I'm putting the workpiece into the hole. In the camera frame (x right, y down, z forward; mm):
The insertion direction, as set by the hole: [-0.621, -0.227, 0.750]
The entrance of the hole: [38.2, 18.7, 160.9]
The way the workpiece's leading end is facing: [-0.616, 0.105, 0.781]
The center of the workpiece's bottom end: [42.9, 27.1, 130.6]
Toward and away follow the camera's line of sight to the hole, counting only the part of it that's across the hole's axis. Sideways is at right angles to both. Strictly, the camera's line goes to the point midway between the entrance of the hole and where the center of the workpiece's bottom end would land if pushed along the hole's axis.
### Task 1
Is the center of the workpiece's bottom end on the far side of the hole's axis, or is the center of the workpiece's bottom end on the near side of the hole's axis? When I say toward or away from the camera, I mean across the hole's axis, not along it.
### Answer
Near side

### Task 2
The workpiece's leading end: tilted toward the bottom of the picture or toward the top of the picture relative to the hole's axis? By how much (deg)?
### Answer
18° down

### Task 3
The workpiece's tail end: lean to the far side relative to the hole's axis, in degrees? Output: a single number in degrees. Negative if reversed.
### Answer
-8

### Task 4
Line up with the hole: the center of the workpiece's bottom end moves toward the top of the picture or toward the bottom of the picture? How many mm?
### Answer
7.1 mm up
